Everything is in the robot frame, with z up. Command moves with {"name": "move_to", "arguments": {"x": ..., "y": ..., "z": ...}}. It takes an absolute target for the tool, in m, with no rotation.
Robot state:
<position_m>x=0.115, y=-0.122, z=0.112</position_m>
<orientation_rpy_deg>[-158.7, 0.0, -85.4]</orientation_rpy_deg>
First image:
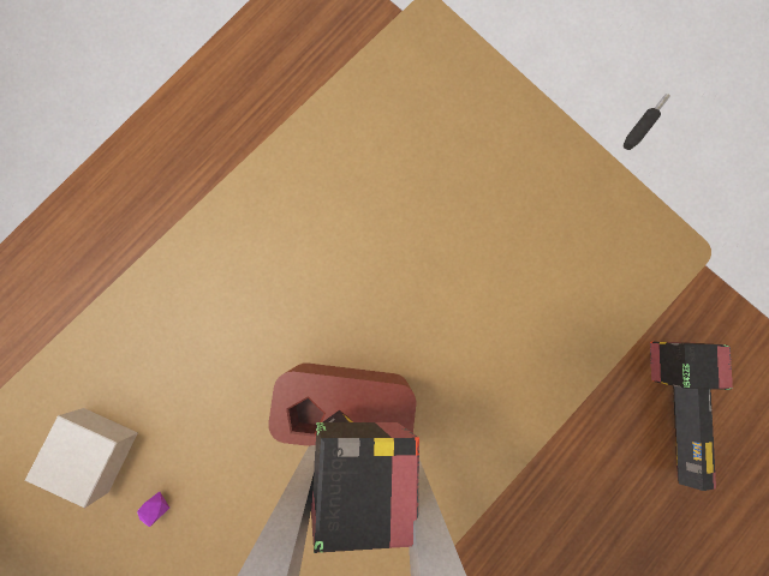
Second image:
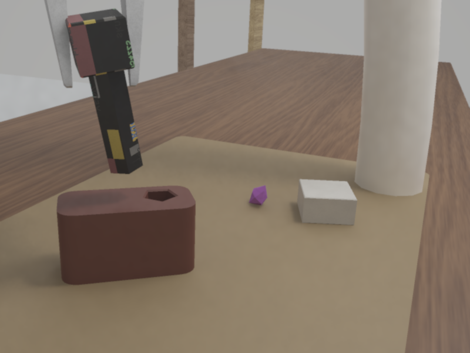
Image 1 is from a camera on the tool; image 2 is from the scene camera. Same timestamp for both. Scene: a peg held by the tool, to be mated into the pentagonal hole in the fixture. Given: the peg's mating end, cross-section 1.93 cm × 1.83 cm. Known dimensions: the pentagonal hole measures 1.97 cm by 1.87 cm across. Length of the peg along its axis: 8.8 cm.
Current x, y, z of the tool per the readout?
x=0.115, y=-0.122, z=0.112

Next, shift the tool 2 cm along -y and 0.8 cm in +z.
{"name": "move_to", "arguments": {"x": 0.115, "y": -0.142, "z": 0.120}}

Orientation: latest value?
[-158.7, 0.0, -85.4]
